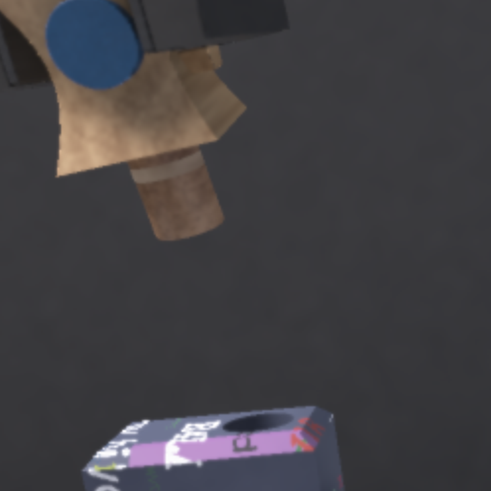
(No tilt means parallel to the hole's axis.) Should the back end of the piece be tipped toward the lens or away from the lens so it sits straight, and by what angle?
Away from the lens, 8°
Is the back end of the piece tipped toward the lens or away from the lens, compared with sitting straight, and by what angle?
Toward the lens, 8°
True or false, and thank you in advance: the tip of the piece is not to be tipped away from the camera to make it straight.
True
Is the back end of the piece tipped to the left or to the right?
left
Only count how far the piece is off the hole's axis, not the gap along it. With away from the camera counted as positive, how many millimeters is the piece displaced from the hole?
-6.4 mm
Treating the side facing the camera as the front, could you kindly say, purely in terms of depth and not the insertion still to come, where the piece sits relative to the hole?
In front of it
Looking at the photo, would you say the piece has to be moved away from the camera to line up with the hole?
Yes
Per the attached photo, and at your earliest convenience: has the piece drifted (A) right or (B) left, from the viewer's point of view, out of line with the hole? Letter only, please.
B
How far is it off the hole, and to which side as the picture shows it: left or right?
4.7 mm to the left
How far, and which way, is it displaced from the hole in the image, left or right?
4.7 mm left
